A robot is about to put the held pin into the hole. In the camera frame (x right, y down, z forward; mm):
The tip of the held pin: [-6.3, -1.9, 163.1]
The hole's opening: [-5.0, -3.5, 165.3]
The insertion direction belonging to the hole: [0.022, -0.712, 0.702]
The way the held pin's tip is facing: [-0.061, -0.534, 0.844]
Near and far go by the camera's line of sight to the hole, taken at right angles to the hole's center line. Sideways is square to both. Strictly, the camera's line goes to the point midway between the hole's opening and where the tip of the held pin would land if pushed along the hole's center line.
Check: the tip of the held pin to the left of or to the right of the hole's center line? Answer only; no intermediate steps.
Left

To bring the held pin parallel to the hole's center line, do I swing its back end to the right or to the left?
Left

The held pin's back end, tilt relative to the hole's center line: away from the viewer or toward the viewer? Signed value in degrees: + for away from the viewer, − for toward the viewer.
-13

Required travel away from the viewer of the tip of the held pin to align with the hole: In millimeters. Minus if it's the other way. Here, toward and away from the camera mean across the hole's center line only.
0
